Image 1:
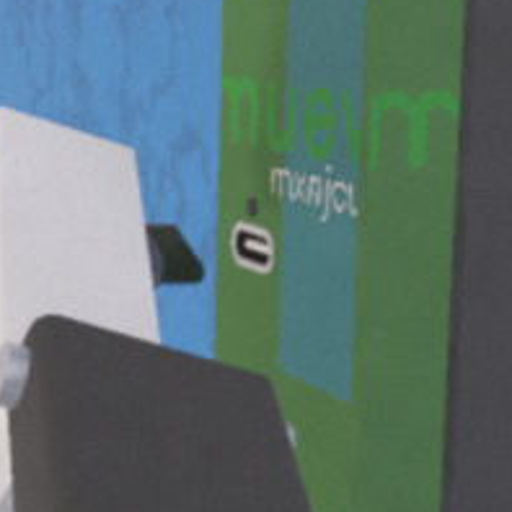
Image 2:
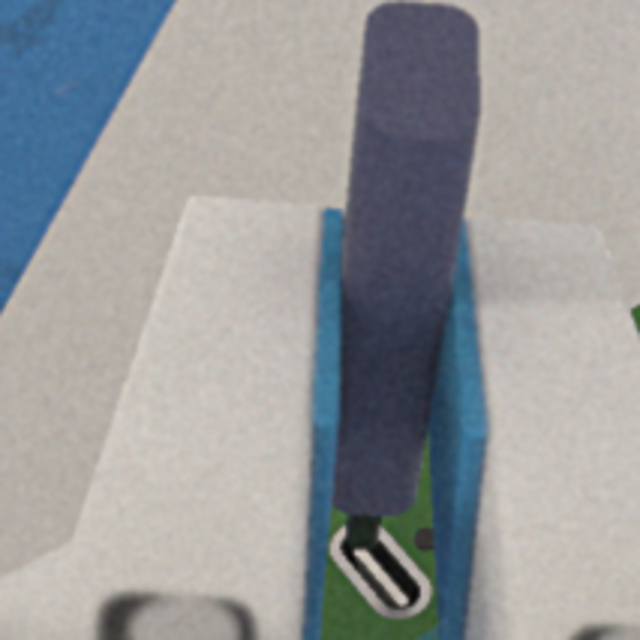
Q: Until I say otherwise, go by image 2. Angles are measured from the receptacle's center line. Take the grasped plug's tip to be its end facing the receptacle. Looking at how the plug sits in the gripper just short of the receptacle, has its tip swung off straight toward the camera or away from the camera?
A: Its tip has swung 12.8° away from the camera.

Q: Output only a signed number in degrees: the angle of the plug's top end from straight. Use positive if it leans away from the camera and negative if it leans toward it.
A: -12.8

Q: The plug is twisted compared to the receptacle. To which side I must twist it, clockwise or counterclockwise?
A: Counterclockwise

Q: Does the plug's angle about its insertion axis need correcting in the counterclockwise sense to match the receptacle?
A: Yes.

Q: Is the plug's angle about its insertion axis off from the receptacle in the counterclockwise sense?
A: No.

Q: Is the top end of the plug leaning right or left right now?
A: Right

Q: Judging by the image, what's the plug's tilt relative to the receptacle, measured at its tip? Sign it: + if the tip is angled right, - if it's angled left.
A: -9.6°

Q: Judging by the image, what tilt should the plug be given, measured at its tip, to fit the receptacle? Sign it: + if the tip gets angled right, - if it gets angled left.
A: 9.6°
